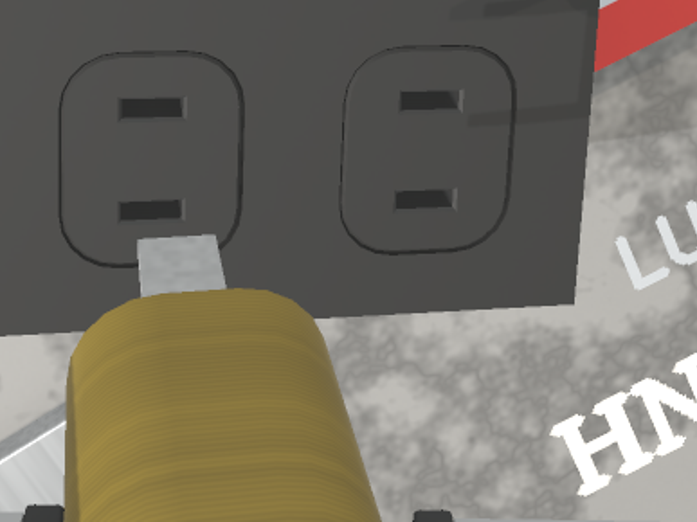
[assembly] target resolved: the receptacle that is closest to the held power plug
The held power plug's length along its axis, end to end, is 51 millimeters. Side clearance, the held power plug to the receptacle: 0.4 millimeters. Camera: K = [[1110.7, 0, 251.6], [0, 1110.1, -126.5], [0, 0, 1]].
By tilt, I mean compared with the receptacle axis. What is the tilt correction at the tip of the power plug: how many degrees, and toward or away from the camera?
5° away from the camera
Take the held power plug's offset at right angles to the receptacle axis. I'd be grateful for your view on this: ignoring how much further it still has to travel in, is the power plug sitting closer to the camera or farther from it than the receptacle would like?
closer
